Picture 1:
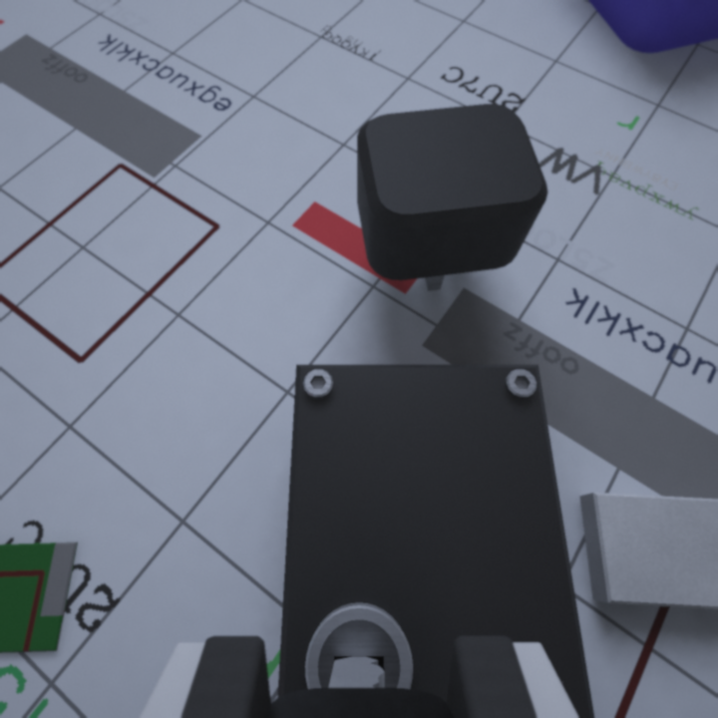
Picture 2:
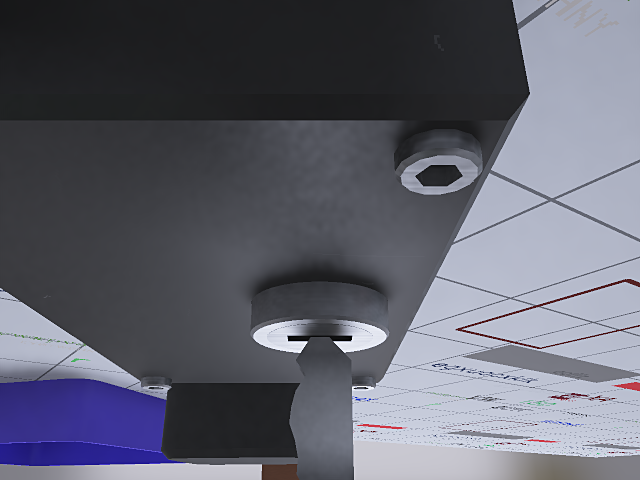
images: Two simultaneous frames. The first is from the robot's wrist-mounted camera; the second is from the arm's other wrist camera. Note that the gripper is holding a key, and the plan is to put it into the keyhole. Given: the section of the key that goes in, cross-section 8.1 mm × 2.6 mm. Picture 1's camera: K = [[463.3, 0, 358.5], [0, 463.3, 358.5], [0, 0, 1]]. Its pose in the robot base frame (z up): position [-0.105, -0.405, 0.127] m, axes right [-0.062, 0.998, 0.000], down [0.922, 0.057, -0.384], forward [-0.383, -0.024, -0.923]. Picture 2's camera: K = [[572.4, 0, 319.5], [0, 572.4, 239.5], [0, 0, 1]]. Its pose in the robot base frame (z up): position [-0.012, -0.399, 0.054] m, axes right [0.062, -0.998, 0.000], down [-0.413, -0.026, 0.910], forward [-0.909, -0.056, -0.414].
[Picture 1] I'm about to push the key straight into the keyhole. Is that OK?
Yes. It's lined up and straight, so guide it straight in.
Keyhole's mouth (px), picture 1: (359, 666)
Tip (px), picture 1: (359, 665)
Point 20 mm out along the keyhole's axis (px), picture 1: (359, 701)
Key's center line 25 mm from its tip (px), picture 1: (359, 712)
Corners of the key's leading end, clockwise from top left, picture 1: (351, 656), (366, 656), (366, 674), (351, 674)
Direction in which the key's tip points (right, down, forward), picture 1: [0.00, 0.38, 0.92]
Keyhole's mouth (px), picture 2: (319, 338)
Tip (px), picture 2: (319, 339)
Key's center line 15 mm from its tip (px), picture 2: (319, 460)
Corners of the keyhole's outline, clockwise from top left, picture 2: (287, 335), (352, 335), (351, 341), (288, 341)
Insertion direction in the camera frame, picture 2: [0.00, -0.91, 0.41]
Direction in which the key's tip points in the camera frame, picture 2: [0.00, -0.91, 0.41]
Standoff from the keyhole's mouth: 0.2 mm
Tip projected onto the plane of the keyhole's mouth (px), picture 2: (319, 338)
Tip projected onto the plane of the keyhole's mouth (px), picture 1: (359, 665)
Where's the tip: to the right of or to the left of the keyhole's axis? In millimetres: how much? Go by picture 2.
0.0 mm
